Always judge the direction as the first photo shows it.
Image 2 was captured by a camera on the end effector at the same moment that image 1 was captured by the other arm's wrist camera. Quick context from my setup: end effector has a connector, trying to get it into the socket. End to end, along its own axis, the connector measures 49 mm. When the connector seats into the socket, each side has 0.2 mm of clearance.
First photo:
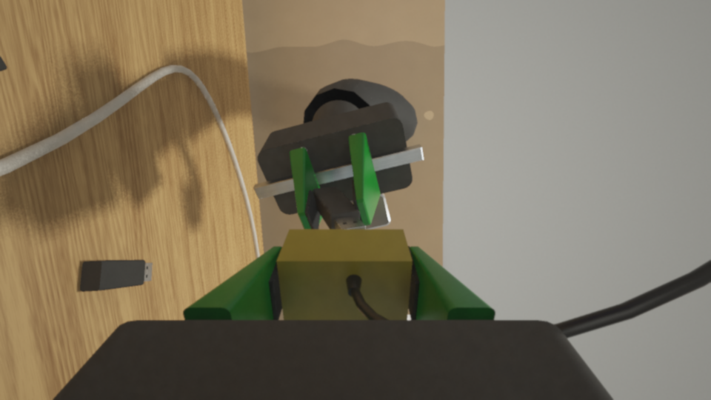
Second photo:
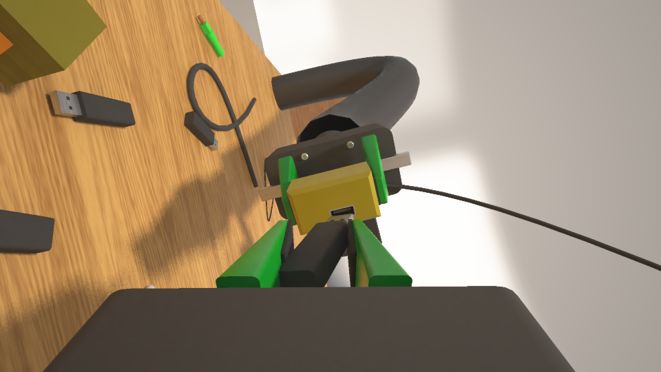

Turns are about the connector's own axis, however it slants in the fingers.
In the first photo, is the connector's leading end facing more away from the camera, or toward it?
Toward
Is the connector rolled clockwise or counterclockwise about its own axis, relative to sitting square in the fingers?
Clockwise
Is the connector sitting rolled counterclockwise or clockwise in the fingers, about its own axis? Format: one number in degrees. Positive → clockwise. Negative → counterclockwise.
17
